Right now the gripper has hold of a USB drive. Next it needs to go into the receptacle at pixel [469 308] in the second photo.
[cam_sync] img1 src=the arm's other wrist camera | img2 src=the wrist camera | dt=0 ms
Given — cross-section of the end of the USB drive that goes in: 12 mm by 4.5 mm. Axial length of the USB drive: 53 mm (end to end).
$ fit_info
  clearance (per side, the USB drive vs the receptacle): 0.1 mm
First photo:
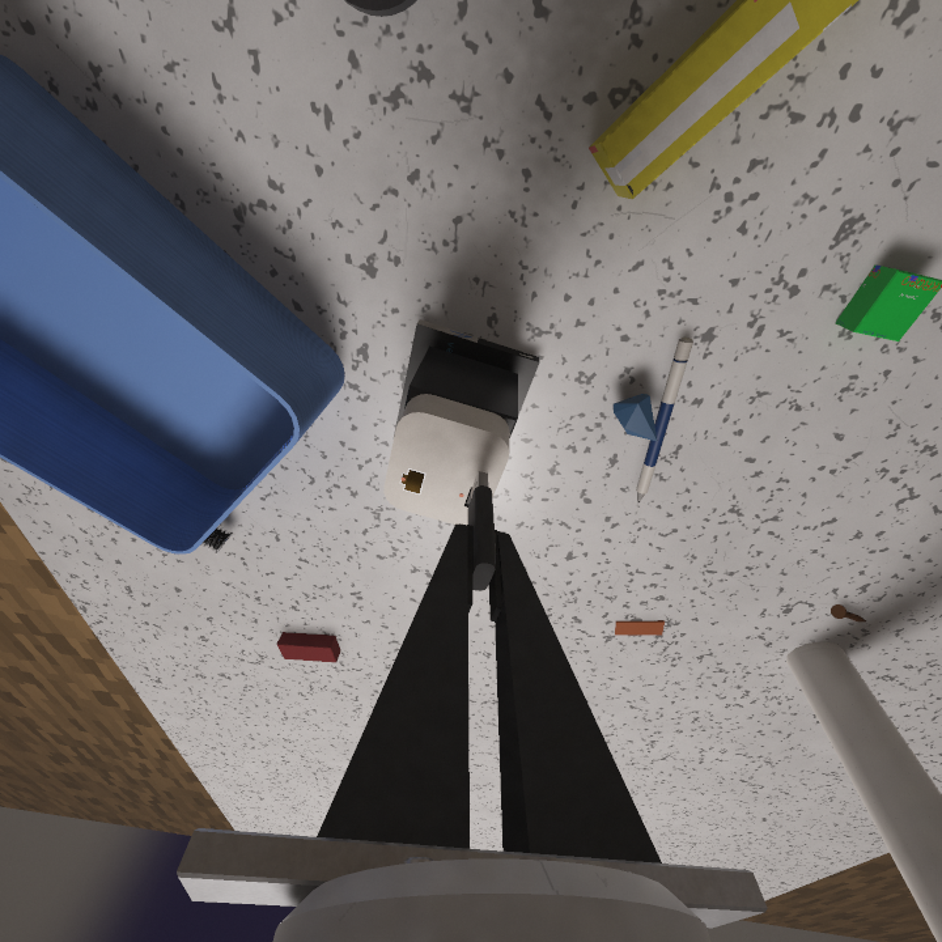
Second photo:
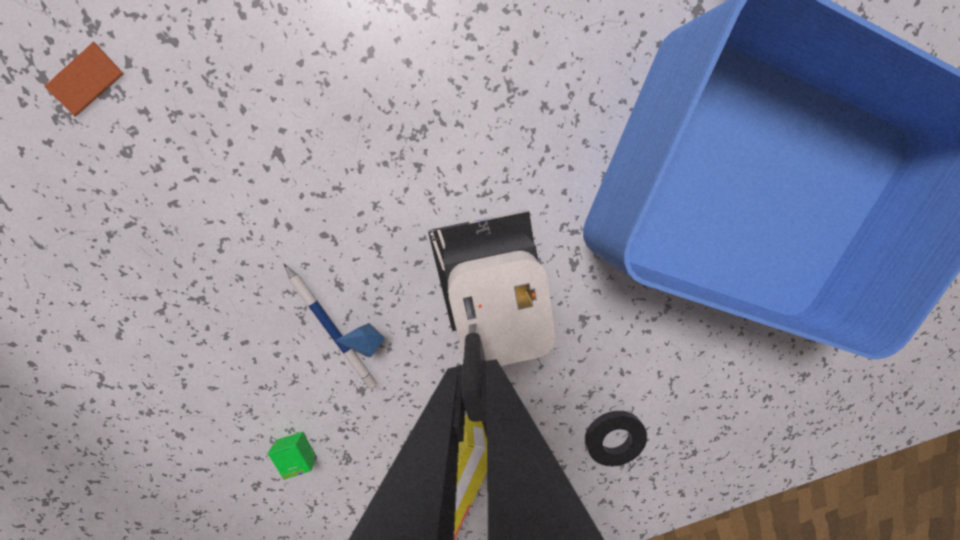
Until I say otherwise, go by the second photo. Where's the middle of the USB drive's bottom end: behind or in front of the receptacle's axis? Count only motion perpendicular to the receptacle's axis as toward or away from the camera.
behind

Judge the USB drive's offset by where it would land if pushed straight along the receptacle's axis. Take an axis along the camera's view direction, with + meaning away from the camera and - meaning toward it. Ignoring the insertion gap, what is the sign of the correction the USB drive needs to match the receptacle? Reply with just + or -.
-

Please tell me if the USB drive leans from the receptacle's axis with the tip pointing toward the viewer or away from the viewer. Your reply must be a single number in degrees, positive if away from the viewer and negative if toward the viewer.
-2
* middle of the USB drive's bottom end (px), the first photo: (479, 482)
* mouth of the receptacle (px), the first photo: (472, 498)
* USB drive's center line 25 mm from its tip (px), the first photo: (480, 521)
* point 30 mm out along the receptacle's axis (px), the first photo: (465, 544)
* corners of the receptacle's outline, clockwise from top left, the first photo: (470, 486), (481, 489), (473, 509), (463, 506)
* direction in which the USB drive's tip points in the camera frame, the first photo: [0.00, -0.58, 0.81]
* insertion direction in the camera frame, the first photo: [0.09, -0.58, 0.81]
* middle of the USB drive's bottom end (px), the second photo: (475, 334)
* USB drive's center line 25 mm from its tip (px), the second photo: (474, 363)
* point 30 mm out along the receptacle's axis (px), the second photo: (473, 336)
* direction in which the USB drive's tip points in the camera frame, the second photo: [0.00, -0.33, 0.94]
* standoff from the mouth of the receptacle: 4 mm
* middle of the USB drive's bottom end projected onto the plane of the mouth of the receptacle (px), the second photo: (474, 330)
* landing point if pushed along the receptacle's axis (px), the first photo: (479, 477)
